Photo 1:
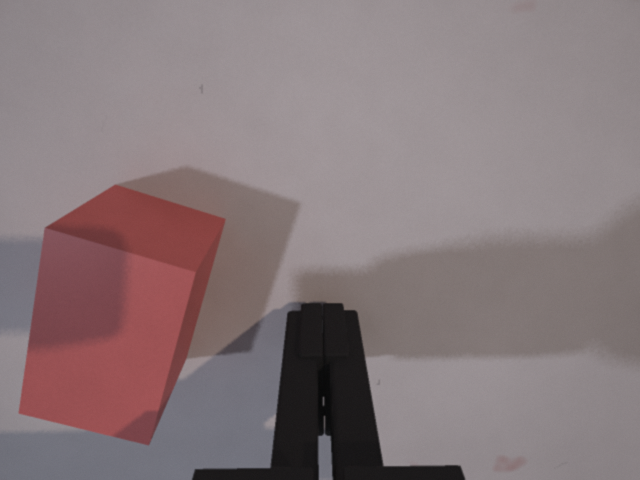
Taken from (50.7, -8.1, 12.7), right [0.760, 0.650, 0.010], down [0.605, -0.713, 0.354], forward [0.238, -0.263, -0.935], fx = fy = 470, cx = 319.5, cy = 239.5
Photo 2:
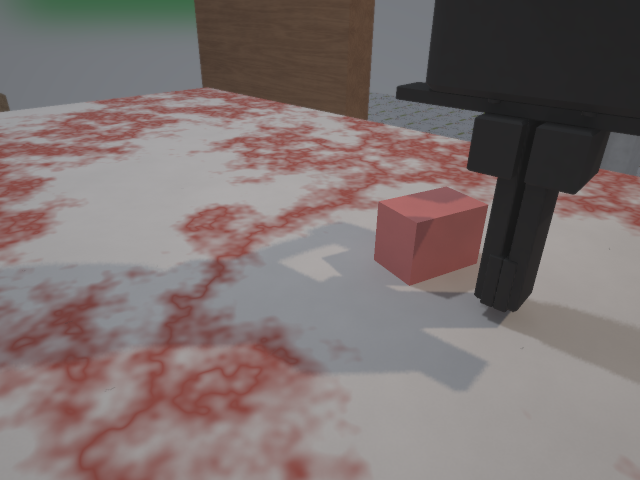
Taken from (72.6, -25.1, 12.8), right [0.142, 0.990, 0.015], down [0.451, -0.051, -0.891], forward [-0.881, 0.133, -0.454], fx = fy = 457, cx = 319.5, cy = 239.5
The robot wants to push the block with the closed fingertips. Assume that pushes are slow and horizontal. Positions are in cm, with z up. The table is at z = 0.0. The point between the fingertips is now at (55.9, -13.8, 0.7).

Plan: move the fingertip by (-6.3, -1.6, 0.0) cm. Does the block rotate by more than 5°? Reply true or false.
true
